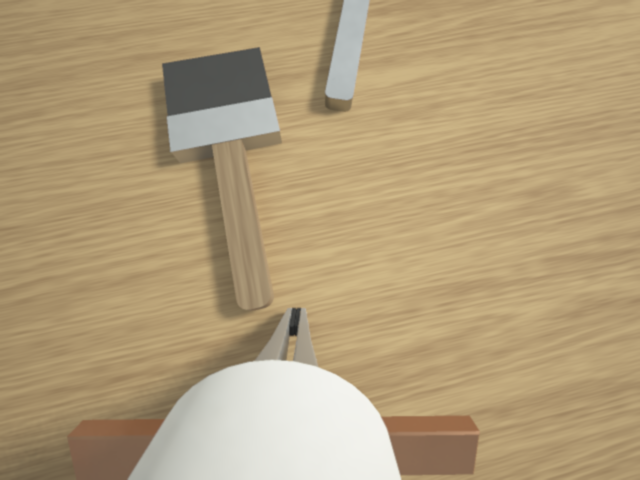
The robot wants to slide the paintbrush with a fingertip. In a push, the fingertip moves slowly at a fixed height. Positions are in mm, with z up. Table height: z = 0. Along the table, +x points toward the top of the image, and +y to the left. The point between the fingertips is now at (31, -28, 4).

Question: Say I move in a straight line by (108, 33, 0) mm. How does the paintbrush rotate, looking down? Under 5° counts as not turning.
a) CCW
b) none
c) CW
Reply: b

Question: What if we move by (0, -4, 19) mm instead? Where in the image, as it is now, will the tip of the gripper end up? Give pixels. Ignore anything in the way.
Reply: (302, 310)

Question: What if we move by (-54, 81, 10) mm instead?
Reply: (110, 435)

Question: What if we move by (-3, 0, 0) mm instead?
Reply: (296, 317)
